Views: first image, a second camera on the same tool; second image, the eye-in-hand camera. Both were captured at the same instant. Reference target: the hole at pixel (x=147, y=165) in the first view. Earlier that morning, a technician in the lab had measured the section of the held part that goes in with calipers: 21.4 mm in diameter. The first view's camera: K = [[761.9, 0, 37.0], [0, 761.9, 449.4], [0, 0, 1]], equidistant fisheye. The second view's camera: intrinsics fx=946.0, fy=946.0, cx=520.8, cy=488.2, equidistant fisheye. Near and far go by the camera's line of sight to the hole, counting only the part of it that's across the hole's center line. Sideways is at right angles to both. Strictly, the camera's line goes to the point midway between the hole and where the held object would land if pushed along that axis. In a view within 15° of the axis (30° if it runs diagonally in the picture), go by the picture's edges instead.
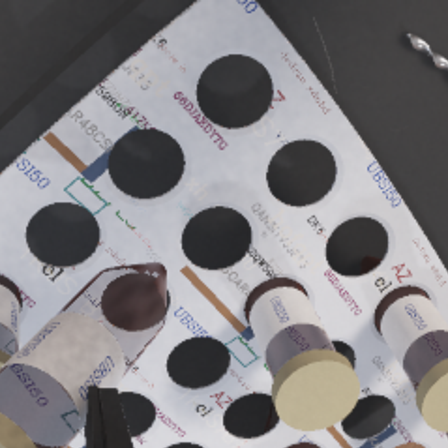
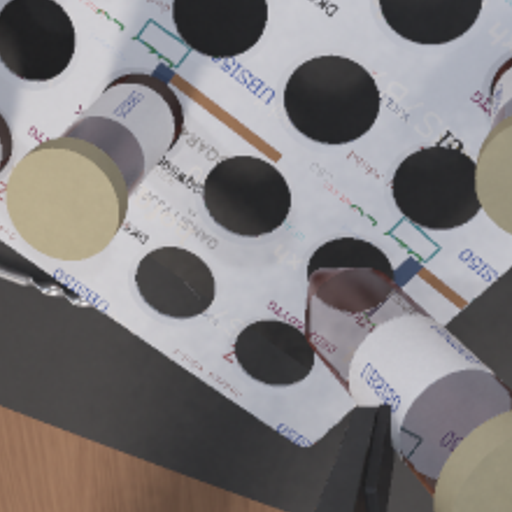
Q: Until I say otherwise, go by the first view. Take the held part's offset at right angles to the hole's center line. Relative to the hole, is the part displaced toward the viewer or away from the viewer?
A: Away from the viewer

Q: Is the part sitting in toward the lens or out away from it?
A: out

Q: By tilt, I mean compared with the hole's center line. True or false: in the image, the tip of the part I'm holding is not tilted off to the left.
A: True

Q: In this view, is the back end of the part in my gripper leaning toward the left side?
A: Yes

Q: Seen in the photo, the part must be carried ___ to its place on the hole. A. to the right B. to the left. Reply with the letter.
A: A

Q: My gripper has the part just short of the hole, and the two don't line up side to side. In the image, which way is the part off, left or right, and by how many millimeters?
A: Left, 6.0 mm
